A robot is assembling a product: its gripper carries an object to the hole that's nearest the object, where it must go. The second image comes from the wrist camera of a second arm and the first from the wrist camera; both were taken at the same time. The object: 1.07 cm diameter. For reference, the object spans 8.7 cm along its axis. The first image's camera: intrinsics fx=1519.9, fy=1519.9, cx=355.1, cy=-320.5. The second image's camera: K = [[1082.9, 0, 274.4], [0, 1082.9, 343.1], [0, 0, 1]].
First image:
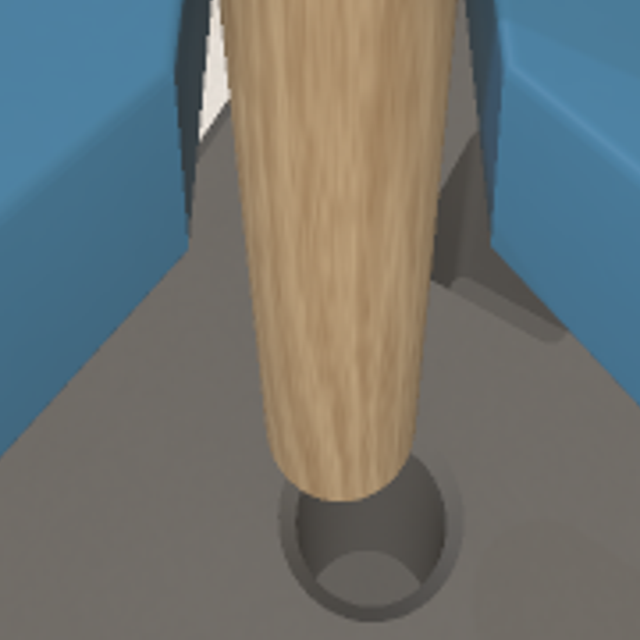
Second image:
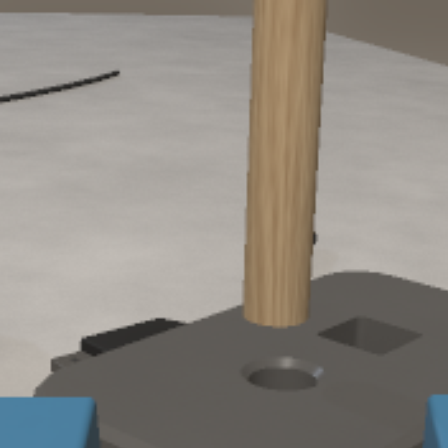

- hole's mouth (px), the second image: x=283, y=373
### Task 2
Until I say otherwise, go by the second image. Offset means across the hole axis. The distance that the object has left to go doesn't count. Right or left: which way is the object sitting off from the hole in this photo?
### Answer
left
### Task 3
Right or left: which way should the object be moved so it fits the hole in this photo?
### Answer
right
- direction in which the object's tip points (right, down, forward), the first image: [-0.01, 0.69, 0.72]
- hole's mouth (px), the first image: x=371, y=515
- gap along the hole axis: 8.4 mm
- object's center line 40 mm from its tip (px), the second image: x=287, y=61
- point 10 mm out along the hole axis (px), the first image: x=373, y=472
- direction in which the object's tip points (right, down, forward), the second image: [-0.04, 0.93, 0.36]
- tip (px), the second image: x=275, y=315
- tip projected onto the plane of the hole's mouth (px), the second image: x=273, y=362
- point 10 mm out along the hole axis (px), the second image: x=286, y=314
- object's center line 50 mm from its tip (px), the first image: x=338, y=60
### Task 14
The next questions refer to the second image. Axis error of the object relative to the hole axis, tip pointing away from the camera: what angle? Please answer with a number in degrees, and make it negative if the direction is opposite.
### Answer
0.0
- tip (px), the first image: x=340, y=419
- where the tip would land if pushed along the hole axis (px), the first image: x=341, y=457
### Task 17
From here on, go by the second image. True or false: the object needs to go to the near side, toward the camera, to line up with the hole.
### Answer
True
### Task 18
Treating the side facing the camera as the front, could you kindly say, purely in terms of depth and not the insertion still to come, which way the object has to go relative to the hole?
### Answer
Toward the front
